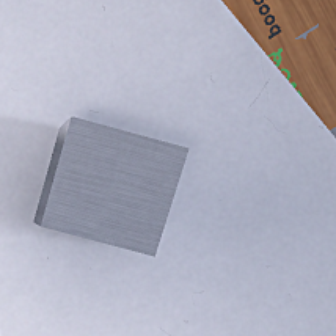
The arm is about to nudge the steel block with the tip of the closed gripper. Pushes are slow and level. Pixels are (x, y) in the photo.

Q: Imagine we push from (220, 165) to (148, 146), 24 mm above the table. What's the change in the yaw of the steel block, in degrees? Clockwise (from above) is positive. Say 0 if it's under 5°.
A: -22
